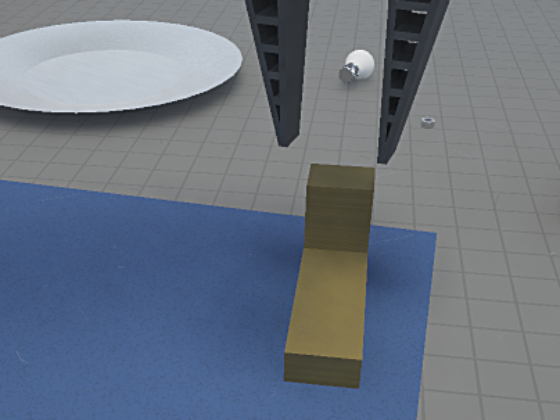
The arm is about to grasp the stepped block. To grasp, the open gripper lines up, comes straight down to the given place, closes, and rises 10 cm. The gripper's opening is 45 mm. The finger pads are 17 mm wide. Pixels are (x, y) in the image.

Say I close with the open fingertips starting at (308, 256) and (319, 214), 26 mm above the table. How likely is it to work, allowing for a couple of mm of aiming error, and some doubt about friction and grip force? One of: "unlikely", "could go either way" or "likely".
unlikely
